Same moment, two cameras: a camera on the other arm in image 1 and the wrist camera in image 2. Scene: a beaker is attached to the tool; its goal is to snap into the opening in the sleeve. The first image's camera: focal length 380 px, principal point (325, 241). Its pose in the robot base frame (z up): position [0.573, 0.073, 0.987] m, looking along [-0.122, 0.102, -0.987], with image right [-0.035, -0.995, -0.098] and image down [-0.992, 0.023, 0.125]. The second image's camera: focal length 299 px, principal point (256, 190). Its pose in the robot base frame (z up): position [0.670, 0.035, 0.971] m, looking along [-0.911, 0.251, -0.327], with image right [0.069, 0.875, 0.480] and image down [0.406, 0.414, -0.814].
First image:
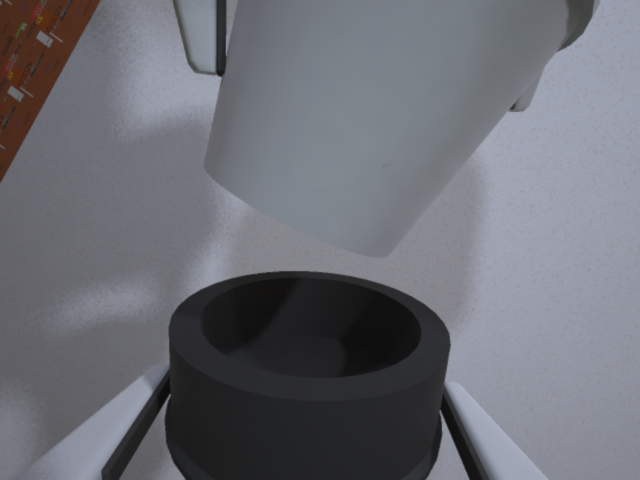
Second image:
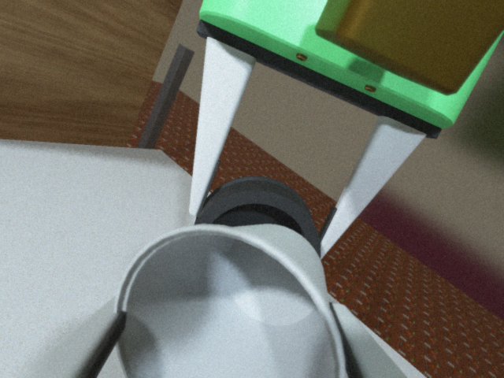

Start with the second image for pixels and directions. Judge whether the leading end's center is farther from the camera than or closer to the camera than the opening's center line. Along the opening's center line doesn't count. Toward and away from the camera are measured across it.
closer
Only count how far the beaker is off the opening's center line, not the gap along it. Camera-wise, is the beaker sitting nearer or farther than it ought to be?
nearer
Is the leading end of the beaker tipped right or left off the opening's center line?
right
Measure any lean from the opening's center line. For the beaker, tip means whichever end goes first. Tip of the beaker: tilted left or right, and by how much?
Right by 20°
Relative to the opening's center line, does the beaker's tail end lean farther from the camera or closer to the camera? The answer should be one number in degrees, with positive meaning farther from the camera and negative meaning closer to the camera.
-11
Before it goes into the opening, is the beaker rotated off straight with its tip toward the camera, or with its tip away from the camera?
It's rotated with its tip away from the camera.
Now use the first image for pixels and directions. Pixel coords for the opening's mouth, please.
(312, 314)
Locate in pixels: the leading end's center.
(301, 206)
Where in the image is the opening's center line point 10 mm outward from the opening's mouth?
(314, 277)
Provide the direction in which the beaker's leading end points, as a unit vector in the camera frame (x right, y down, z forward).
[-0.45, 0.87, 0.23]
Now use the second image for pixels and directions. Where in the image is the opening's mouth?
(254, 254)
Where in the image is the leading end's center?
(271, 275)
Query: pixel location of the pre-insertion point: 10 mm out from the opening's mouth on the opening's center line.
(255, 264)
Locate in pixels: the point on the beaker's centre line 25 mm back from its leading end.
(250, 302)
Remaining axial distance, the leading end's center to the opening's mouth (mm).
29.0 mm
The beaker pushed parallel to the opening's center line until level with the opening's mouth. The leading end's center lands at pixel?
(267, 245)
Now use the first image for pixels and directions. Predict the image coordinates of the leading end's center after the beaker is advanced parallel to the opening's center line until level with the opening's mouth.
(294, 325)
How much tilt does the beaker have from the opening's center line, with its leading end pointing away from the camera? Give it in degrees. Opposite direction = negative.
1
